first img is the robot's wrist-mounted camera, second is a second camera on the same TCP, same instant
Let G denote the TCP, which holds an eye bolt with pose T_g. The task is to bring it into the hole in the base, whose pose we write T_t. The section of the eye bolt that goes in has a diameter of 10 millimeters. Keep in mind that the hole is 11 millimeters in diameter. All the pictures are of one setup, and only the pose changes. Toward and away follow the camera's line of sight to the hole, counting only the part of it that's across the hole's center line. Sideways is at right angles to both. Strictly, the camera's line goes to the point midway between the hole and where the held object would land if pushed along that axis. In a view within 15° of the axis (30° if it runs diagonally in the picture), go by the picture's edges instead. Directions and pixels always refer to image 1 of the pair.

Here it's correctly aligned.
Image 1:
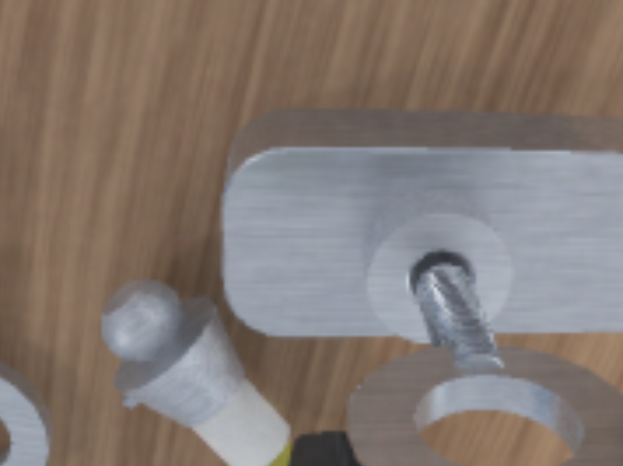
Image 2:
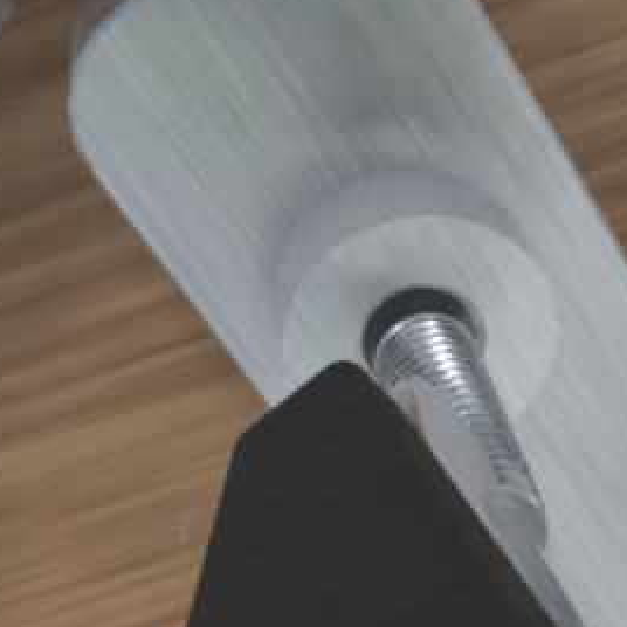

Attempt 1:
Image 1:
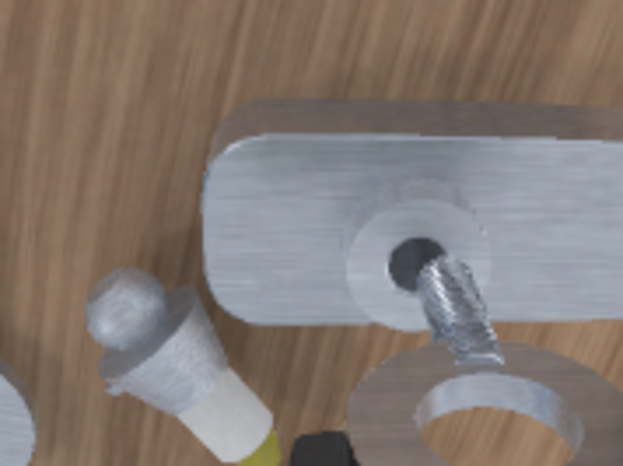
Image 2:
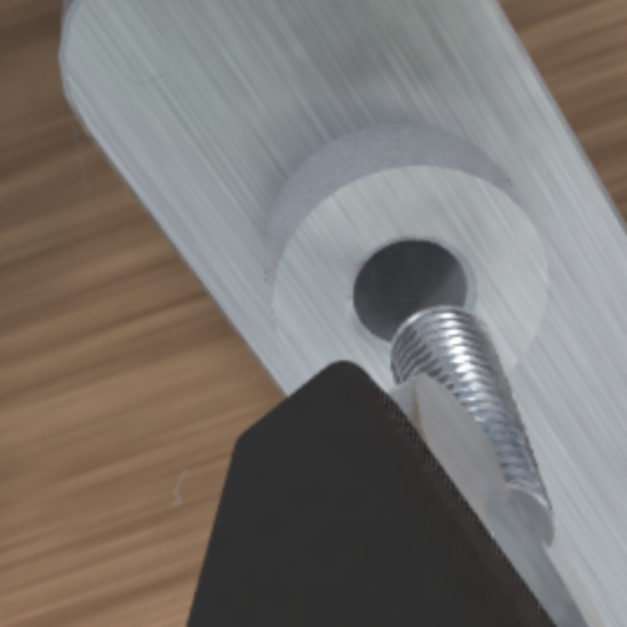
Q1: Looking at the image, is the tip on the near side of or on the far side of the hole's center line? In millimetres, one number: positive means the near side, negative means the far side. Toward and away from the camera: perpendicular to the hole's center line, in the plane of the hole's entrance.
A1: -1.3
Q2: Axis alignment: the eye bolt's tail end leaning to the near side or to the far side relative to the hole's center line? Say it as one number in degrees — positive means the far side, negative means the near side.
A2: 2

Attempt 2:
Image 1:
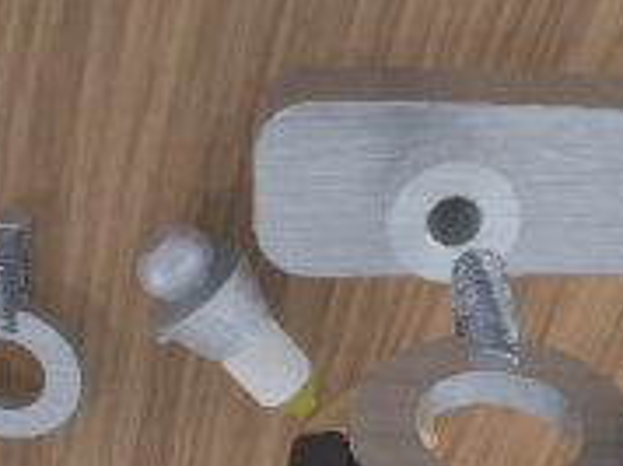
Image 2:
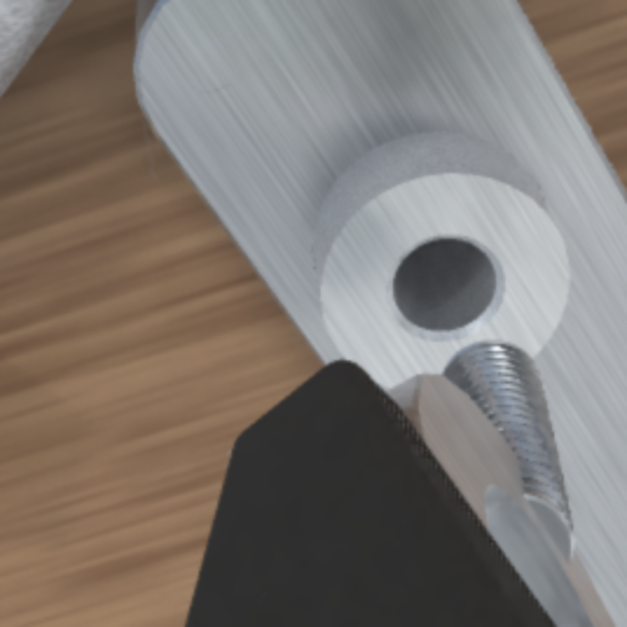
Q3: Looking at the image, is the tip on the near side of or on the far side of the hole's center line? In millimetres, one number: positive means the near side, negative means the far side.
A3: 1.4
